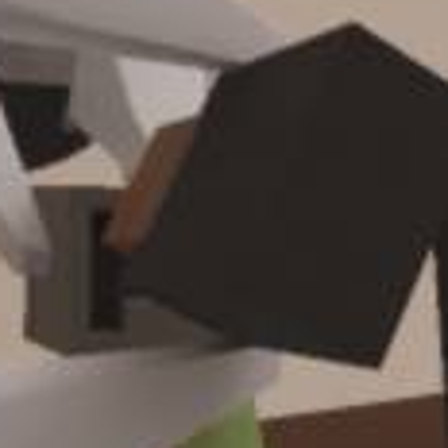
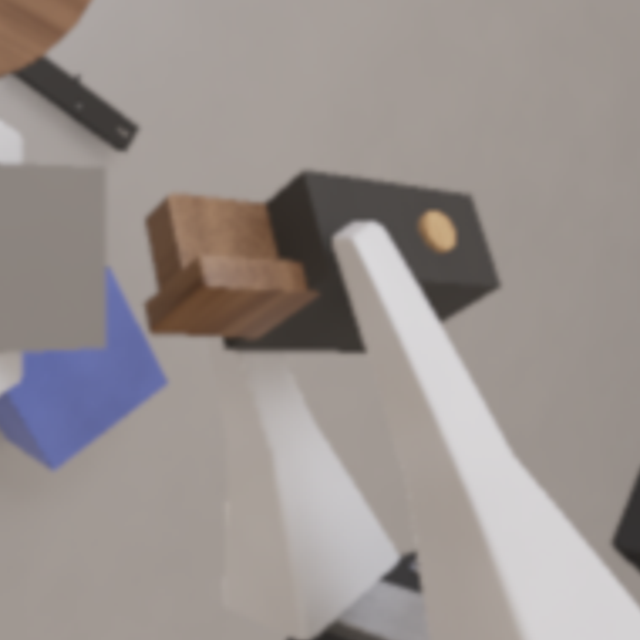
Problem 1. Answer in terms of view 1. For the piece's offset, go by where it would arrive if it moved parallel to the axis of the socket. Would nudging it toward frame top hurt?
Yes

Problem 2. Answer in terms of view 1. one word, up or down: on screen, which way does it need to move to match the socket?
down

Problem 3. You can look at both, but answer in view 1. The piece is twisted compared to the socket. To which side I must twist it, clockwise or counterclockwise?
Counterclockwise

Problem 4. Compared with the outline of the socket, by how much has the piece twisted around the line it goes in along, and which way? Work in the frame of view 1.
Clockwise, 26°.

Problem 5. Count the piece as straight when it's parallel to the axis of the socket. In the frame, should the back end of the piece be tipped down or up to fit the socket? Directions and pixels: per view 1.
down

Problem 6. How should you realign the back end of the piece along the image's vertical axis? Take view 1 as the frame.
Tilt it down

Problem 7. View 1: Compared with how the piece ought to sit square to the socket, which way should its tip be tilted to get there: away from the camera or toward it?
Toward it

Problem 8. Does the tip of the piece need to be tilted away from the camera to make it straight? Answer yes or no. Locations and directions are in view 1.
no

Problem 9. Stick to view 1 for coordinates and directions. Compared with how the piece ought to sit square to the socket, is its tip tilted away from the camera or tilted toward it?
Away from the camera
